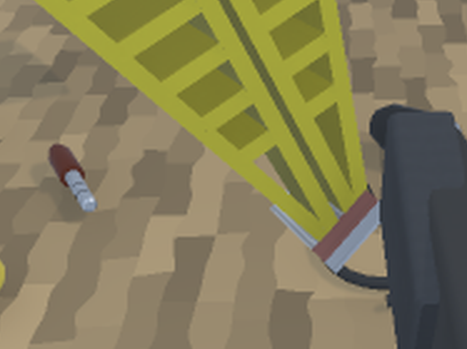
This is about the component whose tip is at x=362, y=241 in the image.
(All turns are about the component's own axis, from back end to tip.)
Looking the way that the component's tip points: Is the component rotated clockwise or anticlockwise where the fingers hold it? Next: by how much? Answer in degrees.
Clockwise, 15.9°
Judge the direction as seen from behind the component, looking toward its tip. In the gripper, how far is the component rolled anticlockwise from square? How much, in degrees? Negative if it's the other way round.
-15.9
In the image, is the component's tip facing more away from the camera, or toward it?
Toward
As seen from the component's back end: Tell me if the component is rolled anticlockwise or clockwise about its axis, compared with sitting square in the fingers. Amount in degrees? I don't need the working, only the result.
Clockwise, 15.9°
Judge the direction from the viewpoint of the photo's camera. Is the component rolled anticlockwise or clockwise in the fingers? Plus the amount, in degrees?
Anticlockwise, 15.9°
